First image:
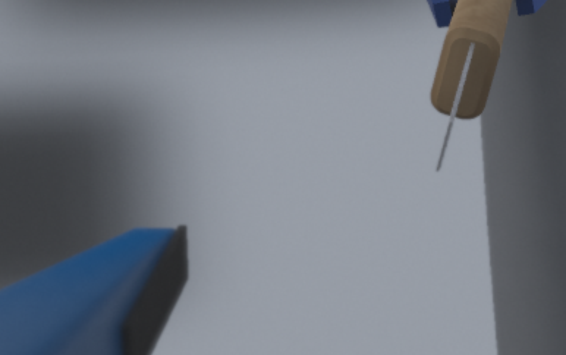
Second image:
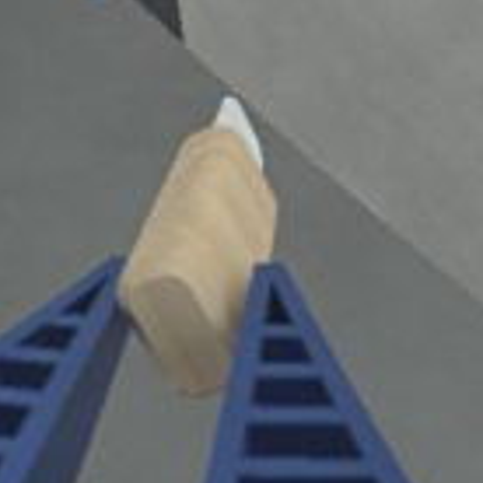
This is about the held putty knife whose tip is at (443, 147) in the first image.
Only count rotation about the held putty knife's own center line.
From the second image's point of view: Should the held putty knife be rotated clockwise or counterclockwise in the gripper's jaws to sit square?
clockwise
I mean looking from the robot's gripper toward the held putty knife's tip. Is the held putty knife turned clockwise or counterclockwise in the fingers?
counterclockwise
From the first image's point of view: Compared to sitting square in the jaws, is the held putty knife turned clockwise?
yes
